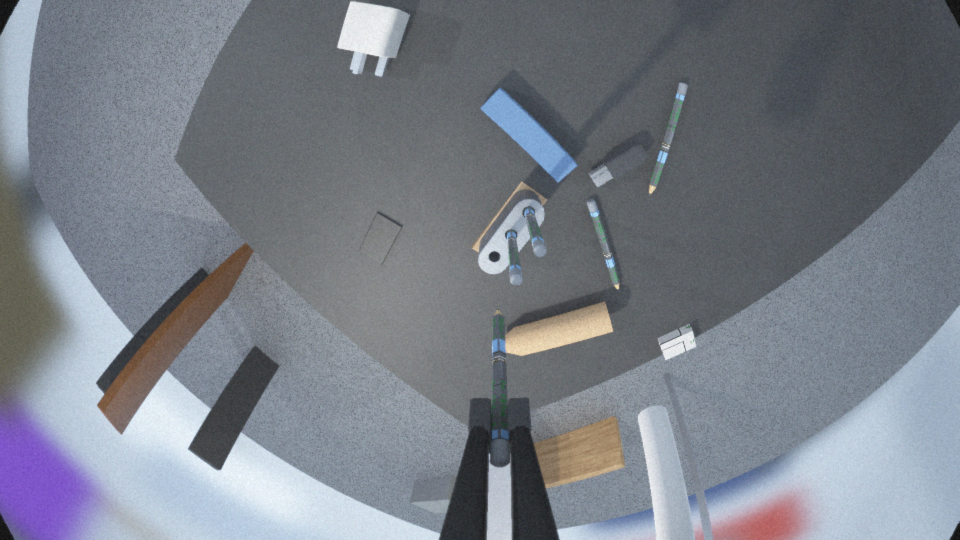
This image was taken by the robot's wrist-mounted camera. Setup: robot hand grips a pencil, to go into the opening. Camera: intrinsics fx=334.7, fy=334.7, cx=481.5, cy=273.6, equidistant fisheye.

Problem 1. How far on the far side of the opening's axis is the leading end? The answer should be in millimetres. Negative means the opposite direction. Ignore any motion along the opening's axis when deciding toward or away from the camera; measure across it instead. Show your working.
Leading end at (498, 309), opening at (494, 256)
Gap along the axis ≈ 75.5 mm
Pushed straight in, it lands at (497, 253)
Its miss has a component of 3.4 px towards the camera
Scale that way ≈ 1.17 px/mm
Offset = 3.4 / 1.17 = 2.9 mm
So: -2.9
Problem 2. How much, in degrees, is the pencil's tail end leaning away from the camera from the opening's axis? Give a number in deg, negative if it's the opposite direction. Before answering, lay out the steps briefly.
If it were straight, the pencil would be seen about 35° from end-on
It's seen about 35° from end-on
Its tail end leans 35 - 35 = 0°
So: 0
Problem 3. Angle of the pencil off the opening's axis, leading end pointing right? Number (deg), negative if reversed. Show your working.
Leading end at (498, 309)
50 mm back along its center line: (499, 371)
If it were straight, that would be at (498, 371)
The difference has a component of 0.5 px right
At about 2.2 px/mm, that's 0.5 / 2.2 = 0.2 mm
Its tail end leans asin(0.2 / 50) = 0° that way
So: 0
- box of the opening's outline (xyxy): [488, 251, 500, 262]
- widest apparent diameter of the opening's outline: 12 px
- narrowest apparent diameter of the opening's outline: 11 px
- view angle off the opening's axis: 26°
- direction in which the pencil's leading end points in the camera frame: [0.03, -0.48, 0.88]
